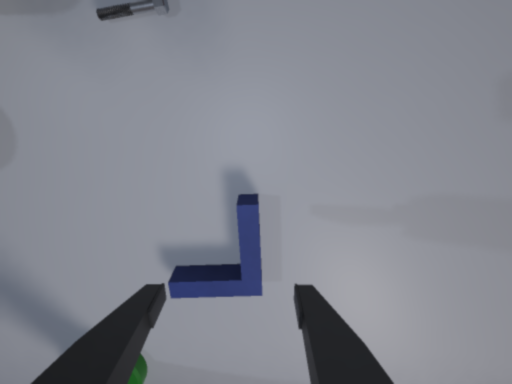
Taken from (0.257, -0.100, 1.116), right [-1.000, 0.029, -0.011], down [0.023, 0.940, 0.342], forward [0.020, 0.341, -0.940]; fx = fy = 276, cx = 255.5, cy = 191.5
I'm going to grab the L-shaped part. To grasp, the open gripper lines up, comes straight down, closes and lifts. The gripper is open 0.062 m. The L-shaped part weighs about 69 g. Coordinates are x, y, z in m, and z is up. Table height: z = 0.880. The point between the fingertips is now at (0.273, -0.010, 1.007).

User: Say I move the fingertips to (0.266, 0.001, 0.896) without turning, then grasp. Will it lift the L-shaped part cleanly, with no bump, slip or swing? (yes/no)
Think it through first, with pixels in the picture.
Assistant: Open fingertips: (216, 215) and (287, 215)
Their height above the table: 0.016 m
Way in: clear.
The fingers overlap it by 0.011 m from their tips.
Width at the pads: 0.017 m
Once gripped, the pads press on it head-on.
Weight: about 69 g
Center of mass: (232, 260), 0.051 m horizontally from the middle of where it's gripped
The pads can hold that.
Answer: yes
